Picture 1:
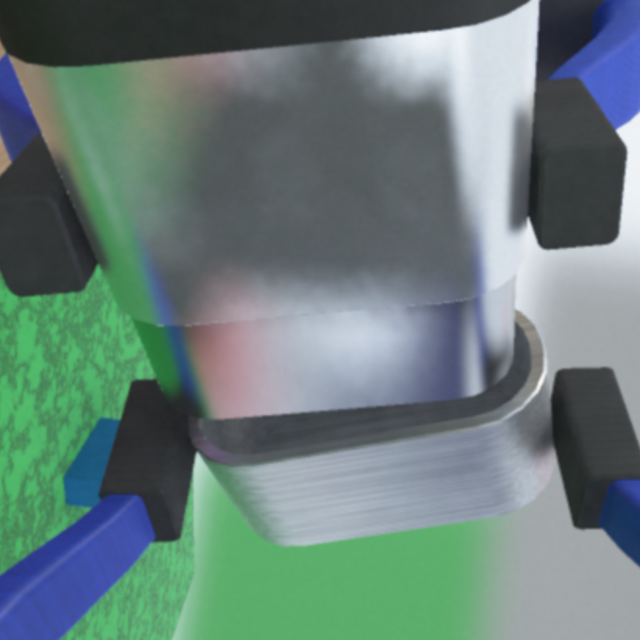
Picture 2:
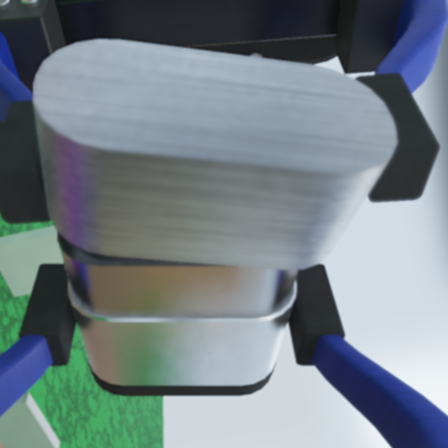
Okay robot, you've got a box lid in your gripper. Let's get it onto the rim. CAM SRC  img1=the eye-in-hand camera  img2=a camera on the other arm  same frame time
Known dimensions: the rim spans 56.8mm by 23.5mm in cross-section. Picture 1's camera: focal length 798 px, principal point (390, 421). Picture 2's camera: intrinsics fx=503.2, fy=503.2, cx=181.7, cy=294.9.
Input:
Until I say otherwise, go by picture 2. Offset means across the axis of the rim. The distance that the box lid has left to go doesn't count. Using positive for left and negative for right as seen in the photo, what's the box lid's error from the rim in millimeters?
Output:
-3.2 mm
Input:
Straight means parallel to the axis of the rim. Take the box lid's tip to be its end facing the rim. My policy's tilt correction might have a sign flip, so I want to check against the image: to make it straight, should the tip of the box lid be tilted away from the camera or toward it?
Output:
The tip should be tilted toward the camera.
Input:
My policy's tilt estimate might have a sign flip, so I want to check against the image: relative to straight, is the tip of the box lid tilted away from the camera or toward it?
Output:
The tip is tilted away from the camera.
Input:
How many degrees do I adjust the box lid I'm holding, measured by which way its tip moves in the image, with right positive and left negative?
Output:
8°
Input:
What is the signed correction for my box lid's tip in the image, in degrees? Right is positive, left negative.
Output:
8°
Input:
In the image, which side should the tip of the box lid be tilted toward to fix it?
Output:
Right
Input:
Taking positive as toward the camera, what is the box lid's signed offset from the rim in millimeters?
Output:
+1.6 mm
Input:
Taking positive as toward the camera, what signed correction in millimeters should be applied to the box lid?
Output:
-1.6 mm
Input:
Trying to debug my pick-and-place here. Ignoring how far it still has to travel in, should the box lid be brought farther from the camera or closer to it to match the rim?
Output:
Farther
